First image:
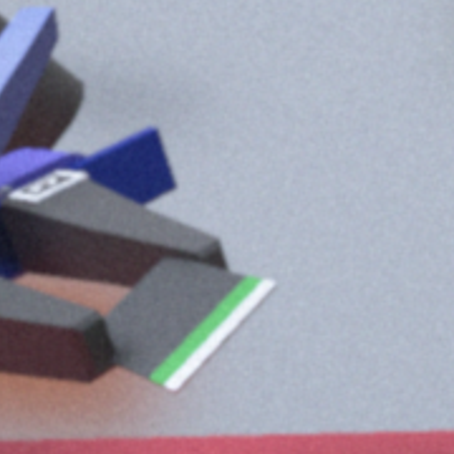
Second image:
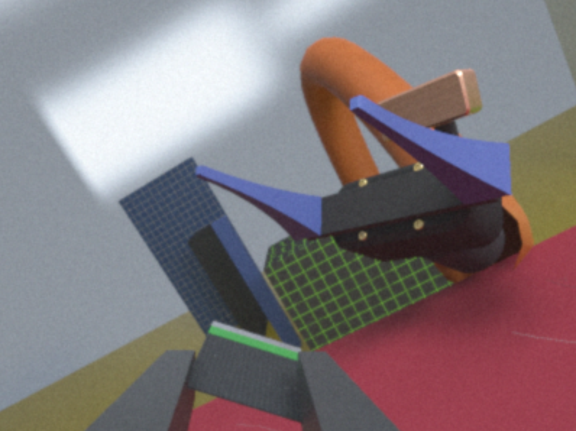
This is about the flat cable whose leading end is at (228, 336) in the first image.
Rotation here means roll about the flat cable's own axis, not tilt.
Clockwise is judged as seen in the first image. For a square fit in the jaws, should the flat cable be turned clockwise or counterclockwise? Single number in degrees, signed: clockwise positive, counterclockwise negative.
16

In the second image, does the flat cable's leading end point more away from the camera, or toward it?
away

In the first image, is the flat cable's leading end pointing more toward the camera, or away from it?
toward
